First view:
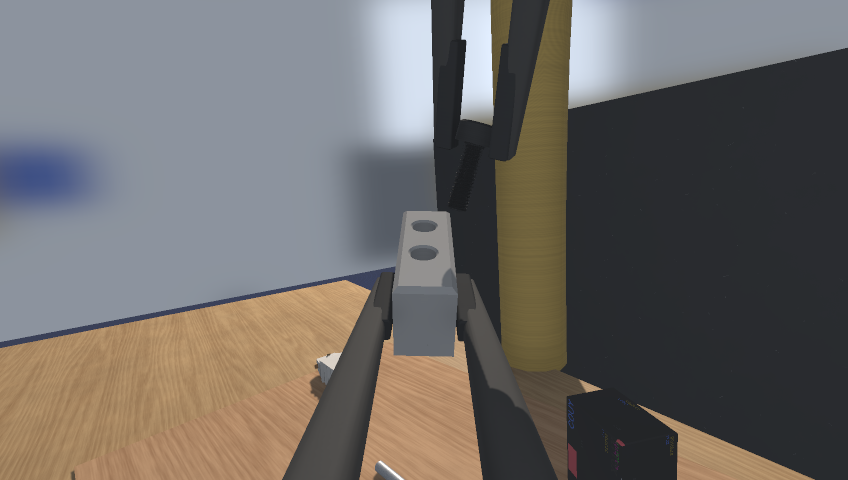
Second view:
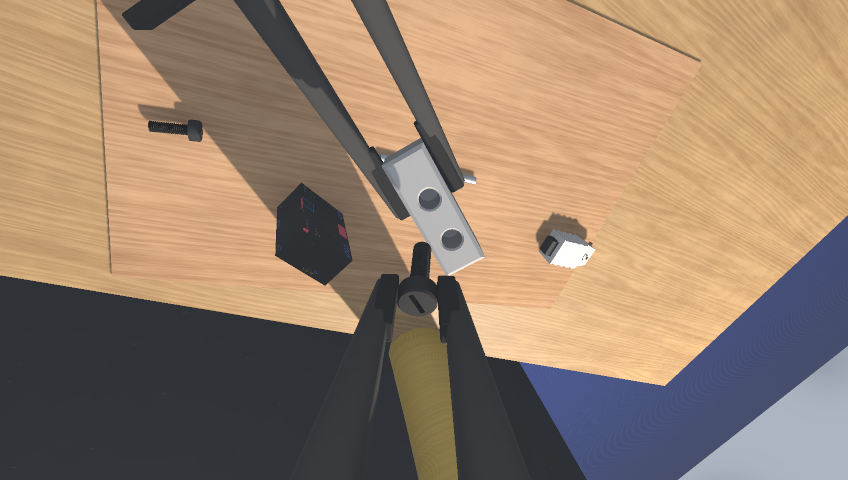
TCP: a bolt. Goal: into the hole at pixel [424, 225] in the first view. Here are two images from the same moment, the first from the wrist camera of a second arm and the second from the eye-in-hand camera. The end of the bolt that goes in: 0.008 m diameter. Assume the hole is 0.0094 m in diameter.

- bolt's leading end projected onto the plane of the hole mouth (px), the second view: (421, 240)
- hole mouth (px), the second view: (452, 239)
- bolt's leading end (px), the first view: (456, 209)

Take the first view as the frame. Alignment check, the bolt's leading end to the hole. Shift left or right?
left

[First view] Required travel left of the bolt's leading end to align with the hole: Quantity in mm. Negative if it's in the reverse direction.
12.3

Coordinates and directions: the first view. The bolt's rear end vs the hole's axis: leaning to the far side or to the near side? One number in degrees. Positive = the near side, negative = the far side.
-16

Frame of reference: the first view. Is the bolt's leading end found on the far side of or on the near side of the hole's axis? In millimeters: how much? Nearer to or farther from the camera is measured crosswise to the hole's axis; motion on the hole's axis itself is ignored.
near side, 6.0 mm
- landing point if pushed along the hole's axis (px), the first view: (454, 233)
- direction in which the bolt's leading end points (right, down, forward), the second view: [0.06, -0.63, 0.78]
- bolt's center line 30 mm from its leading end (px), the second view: (417, 299)
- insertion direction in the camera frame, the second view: [-0.03, -0.32, 0.95]
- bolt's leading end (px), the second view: (422, 248)
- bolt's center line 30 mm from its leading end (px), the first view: (479, 129)

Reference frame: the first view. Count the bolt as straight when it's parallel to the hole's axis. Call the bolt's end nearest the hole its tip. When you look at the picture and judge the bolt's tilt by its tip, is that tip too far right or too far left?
The tip is too far left.

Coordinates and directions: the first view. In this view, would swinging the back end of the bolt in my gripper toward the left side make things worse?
No
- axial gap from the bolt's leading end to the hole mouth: 10.4 mm

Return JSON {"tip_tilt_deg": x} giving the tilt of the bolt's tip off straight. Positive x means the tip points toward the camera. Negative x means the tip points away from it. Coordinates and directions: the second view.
{"tip_tilt_deg": 19}
